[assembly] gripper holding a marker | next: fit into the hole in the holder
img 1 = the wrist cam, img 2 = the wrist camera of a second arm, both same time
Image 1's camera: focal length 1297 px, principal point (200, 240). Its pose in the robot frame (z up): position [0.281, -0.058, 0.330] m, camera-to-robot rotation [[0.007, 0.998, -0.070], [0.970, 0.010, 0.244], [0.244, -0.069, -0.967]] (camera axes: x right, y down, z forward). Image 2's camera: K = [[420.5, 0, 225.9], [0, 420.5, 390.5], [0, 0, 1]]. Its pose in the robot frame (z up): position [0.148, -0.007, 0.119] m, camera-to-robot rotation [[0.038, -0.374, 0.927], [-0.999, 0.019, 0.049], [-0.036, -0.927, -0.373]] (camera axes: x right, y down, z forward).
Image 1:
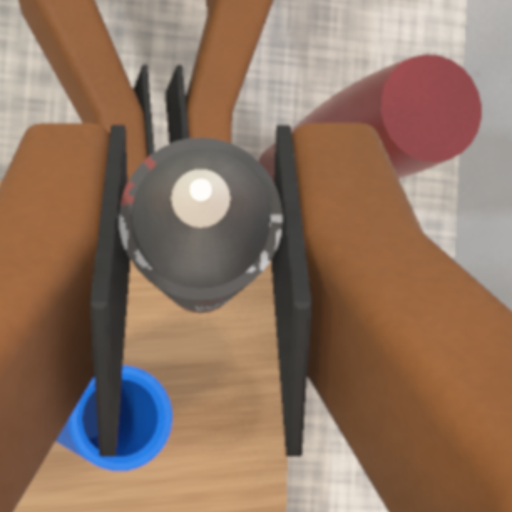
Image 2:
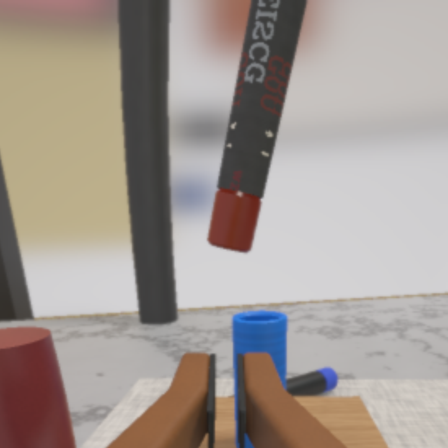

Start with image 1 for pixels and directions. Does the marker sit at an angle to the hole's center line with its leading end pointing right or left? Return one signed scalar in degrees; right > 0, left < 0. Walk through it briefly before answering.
Leading end at (200, 276)
50 mm back along its center line: (200, 262)
If it were straight, that would be at (290, 260)
The difference has a component of 86.8 px left
At about 7.12 px/mm, that's 86.8 / 7.12 = 12.2 mm
Its back end leans asin(12.2 / 50) = 14° that way, so its leading end points right
So: +14

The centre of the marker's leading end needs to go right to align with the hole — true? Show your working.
Leading end at (200, 276), hole at (121, 418)
Gap along the axis ≈ 24.6 mm
Pushed straight in, it lands at (169, 282)
Its miss has a component of 47.5 px right
Scale that way ≈ 5.17 px/mm
Offset = 47.5 / 5.17 = 9.2 mm
So: no

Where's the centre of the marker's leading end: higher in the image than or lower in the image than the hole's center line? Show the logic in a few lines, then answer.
Leading end at (200, 276), hole at (121, 418)
Gap along the axis ≈ 24.6 mm
Pushed straight in, it lands at (169, 282)
Its miss has a component of 136.2 px up in the image
Scale that way ≈ 5.29 px/mm
Offset = 136.2 / 5.29 = 25.7 mm
So: higher

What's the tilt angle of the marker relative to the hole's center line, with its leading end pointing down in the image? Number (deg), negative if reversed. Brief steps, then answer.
Leading end at (200, 276)
50 mm back along its center line: (200, 262)
If it were straight, that would be at (290, 260)
The difference has a component of 2.6 px down in the image
At about 7.39 px/mm, that's 2.6 / 7.39 = 0.4 mm
Its back end leans asin(0.4 / 50) = 0° that way
So: 0
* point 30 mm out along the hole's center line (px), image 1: (154, 429)
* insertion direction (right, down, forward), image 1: [-0.24, 0.07, 0.97]
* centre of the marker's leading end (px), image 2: (228, 248)
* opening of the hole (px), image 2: (259, 316)
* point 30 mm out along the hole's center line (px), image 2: (258, 225)
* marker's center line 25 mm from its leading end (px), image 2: (248, 148)
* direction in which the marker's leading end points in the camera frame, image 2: [-0.21, 0.91, 0.37]
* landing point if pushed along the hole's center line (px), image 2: (231, 334)
